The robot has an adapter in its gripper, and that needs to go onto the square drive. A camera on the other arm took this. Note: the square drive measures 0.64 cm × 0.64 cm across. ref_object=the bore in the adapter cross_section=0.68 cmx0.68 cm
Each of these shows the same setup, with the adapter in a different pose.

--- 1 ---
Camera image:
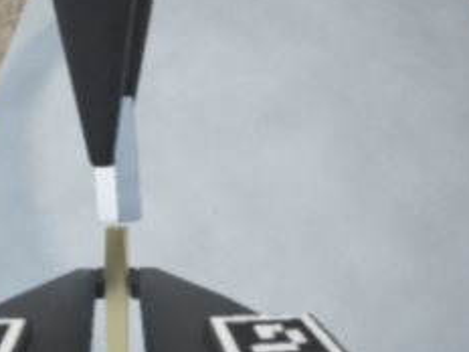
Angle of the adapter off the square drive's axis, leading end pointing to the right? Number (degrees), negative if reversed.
4
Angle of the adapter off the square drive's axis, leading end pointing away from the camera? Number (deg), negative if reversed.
-8
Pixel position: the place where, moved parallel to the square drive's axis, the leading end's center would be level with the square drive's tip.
(121, 227)

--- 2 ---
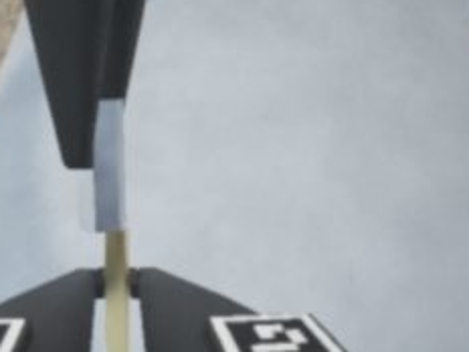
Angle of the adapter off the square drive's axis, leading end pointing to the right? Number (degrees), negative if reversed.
1
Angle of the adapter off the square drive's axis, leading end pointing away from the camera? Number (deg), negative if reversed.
7
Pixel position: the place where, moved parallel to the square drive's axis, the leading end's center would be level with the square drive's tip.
(102, 230)

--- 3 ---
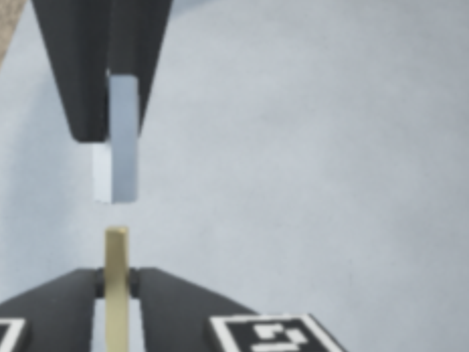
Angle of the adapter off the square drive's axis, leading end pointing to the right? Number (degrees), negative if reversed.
0
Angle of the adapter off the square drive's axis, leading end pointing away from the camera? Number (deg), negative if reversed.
0
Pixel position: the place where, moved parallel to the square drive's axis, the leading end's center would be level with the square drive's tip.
(116, 227)

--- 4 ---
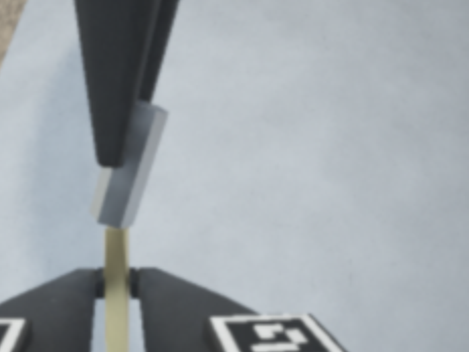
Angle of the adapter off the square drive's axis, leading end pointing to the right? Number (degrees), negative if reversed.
-16
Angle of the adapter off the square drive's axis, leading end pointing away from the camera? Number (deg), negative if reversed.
13
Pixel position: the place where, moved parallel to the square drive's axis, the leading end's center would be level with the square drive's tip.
(111, 226)

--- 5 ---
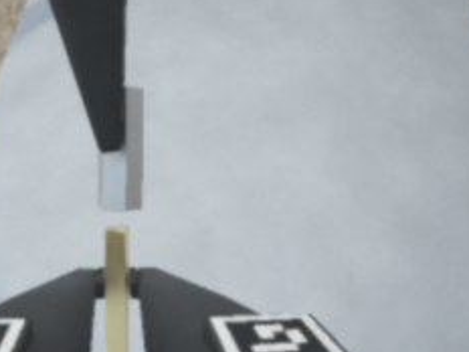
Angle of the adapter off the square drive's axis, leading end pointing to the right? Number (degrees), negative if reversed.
-1
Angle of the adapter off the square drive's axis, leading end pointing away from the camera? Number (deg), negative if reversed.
-2
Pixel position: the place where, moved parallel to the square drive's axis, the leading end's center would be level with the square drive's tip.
(120, 226)

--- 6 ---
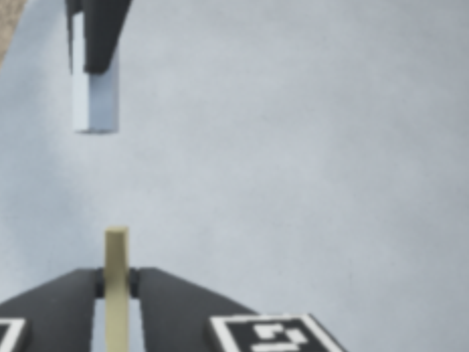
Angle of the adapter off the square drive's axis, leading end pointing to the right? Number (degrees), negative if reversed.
-1
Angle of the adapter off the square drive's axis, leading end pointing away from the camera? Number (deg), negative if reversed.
-7
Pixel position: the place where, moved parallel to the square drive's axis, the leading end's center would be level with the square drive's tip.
(97, 227)

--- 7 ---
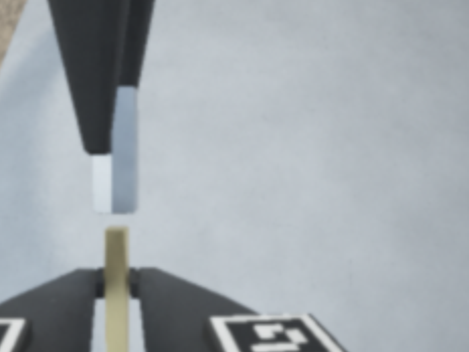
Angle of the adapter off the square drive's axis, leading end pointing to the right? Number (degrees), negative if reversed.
0
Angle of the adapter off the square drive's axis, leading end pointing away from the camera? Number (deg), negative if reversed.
0
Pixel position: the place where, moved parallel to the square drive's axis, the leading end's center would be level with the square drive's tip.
(116, 227)
